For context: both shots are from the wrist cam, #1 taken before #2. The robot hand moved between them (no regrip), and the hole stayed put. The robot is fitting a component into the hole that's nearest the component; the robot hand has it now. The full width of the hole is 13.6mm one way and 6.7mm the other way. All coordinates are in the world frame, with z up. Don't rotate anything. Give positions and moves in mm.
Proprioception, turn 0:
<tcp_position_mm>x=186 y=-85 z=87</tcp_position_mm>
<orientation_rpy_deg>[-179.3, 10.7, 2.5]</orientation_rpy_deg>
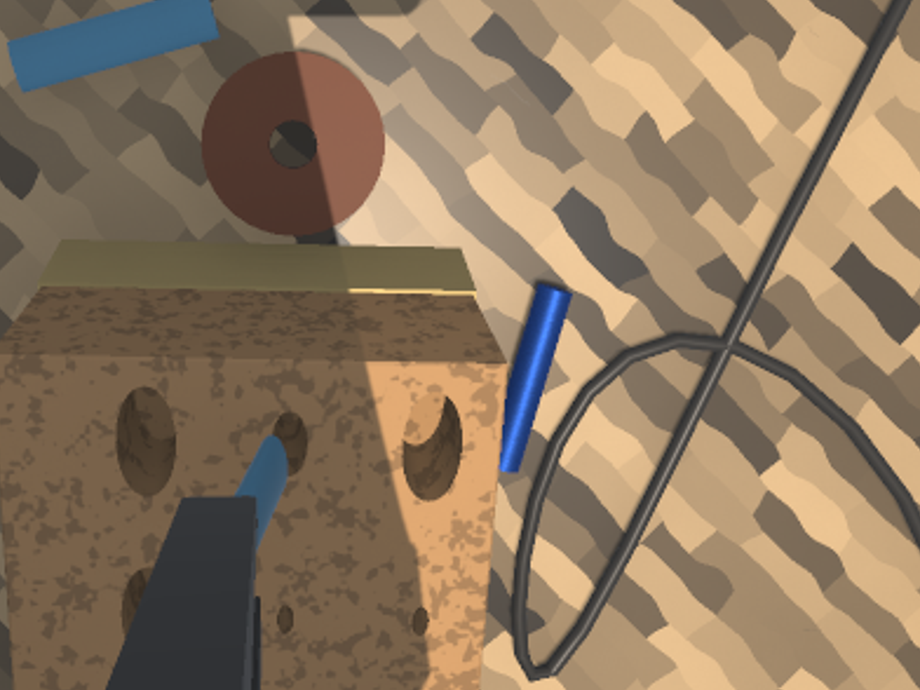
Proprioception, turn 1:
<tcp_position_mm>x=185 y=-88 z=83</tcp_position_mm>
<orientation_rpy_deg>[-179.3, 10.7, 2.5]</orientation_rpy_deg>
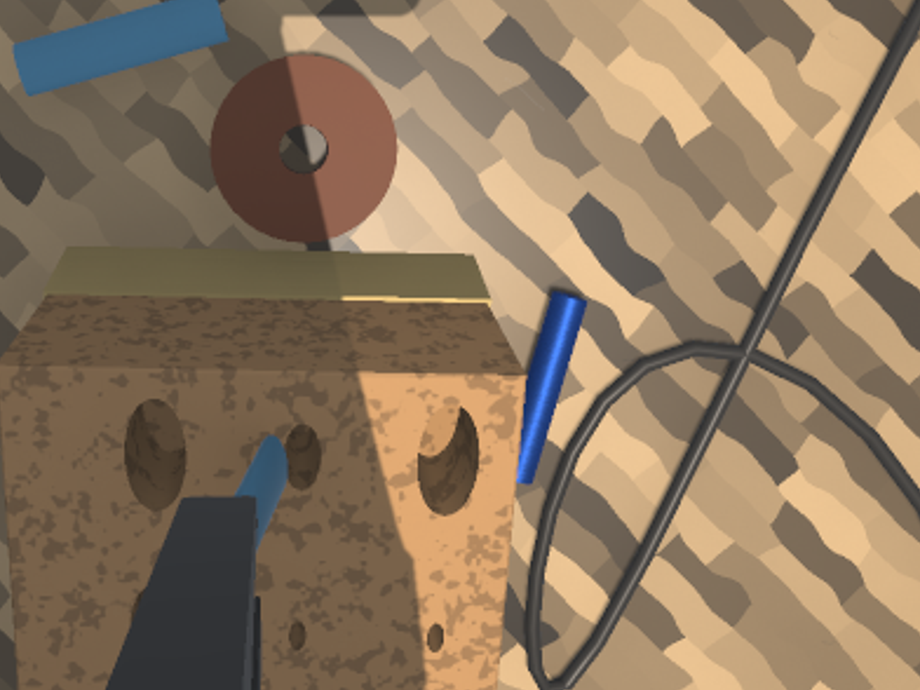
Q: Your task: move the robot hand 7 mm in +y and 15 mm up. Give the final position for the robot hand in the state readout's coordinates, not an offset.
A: x=185 y=-81 z=98
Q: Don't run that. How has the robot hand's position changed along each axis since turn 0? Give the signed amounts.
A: x=-1 y=-3 z=-4
